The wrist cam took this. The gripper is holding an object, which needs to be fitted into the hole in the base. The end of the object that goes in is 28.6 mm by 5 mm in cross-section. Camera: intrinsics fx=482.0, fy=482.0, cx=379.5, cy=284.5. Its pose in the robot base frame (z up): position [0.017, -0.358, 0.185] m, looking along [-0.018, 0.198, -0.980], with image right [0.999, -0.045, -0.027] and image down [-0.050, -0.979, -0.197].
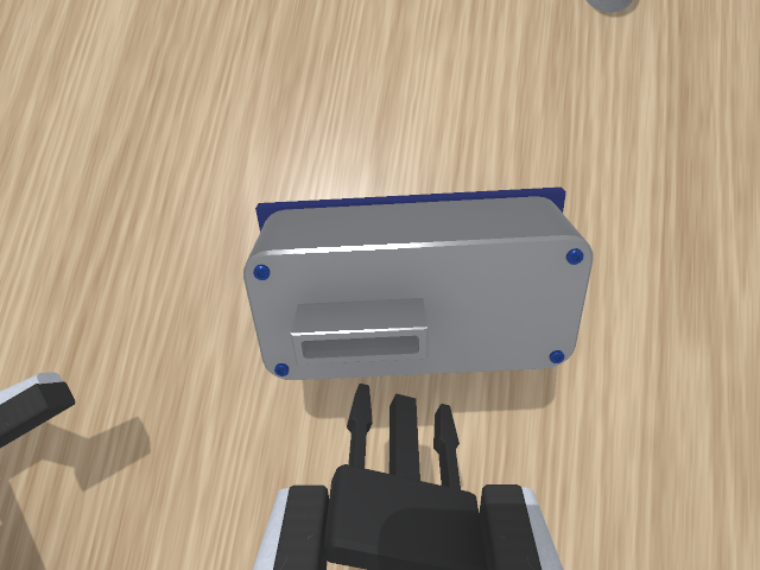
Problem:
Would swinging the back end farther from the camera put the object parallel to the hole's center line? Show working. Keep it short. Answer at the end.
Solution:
If it were straight, the object would be seen about 45° from end-on
It's seen about 47° from end-on
Its back end leans 47 - 45 = 2° farther from the camera, so its tip points closer to the camera
Final answer: No
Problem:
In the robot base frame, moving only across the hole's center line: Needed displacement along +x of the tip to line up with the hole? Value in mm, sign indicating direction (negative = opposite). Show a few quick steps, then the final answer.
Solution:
Move right ≈ -10.6 mm, along [1.00, -0.02, -0.02]
Move farther from the camera ≈ -18.1 mm, along [-0.03, -0.73, -0.68]
x: -10.6 × 1.0 + -18.1 × -0.03 = -10.1 mm
Final answer: -10.1
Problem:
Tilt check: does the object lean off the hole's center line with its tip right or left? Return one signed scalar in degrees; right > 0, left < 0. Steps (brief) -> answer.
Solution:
Tip at (402, 400)
30 mm back along its center line: (405, 504)
If it were straight, that would be at (409, 501)
The difference has a component of 4.8 px left
At about 4.63 px/mm, that's 4.8 / 4.63 = 1.0 mm
Its back end leans asin(1.0 / 30) = 2° that way, so its tip points right
Final answer: 2
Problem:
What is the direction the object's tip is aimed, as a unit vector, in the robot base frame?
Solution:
[0.04, 0.70, -0.71]
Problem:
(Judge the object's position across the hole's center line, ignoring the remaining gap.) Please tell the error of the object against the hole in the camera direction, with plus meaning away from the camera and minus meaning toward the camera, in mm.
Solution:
+18.1 mm
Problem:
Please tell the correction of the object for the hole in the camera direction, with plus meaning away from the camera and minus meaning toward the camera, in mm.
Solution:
-18.1 mm
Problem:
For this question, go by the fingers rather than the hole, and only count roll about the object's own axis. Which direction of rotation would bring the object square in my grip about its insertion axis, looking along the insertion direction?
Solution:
Counterclockwise
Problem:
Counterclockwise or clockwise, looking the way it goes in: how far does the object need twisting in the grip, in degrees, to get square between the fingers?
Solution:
counterclockwise, 20 degrees
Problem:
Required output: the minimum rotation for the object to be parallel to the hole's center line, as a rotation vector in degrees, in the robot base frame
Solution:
[-2, 2, 1]
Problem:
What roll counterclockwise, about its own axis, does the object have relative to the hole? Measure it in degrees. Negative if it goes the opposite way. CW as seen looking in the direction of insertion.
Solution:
-21
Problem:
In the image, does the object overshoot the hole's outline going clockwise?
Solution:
Yes.
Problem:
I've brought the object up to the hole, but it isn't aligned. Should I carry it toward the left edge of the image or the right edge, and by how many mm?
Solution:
The left edge, 10.6 mm
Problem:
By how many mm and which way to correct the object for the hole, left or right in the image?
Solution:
10.6 mm left
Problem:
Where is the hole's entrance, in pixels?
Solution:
(360, 347)
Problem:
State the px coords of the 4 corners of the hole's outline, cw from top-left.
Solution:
(300, 341), (418, 335), (419, 353), (303, 358)
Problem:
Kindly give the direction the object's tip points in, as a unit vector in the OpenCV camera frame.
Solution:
[0.02, -0.55, 0.83]
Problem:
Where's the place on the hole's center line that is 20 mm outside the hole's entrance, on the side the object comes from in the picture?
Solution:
(358, 406)
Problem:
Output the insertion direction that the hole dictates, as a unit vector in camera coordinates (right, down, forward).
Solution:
[-0.01, -0.52, 0.85]
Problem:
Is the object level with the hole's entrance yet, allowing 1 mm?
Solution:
Yes
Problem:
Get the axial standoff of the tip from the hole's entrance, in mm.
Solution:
0.5 mm
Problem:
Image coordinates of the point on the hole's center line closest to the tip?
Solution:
(360, 348)
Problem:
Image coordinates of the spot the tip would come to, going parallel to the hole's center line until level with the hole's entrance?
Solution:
(402, 399)
